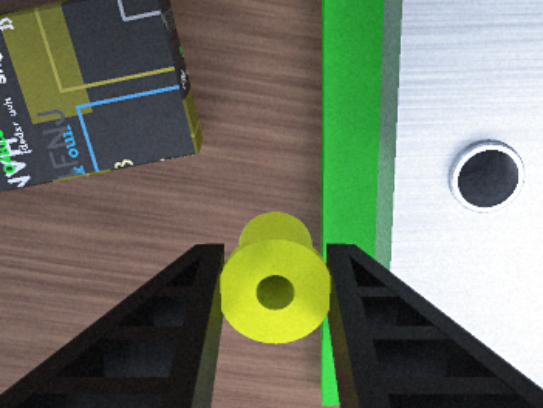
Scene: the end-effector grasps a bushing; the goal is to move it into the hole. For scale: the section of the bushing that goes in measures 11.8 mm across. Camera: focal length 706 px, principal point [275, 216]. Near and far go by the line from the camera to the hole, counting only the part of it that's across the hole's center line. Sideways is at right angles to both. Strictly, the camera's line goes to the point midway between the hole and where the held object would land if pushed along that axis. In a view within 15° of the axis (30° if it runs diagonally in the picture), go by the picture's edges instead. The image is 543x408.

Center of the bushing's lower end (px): [275, 246]
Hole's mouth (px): [488, 179]
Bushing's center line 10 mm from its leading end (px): [275, 272]
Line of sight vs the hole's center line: 26°
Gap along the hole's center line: 2.88 cm
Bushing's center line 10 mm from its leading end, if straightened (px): [276, 274]
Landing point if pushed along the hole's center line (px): [273, 185]

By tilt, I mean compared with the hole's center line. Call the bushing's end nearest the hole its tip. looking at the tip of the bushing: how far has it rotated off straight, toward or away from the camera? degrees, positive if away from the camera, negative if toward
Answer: +2°

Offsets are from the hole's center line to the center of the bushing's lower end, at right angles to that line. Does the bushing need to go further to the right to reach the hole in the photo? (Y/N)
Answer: Y

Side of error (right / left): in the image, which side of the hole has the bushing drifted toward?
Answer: Left
